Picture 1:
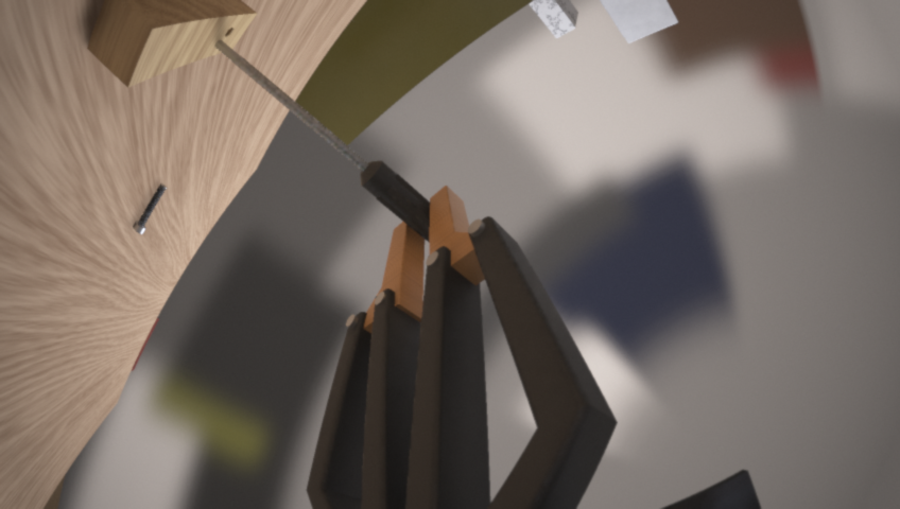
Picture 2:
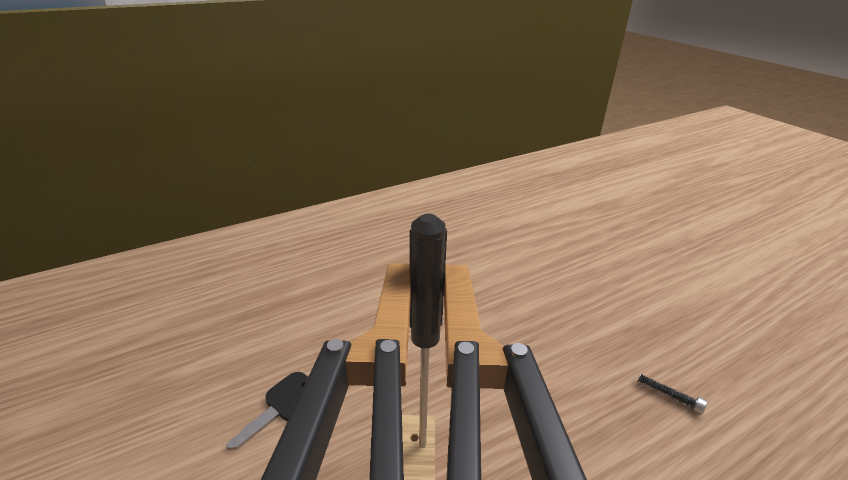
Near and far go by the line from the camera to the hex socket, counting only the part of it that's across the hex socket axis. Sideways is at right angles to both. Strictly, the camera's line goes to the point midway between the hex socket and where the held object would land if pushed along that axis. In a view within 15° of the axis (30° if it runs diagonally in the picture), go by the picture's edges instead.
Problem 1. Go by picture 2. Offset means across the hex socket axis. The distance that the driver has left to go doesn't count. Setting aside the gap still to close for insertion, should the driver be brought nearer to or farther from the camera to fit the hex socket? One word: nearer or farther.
farther
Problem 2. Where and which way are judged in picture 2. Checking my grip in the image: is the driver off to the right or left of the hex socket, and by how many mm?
Right, 4.0 mm
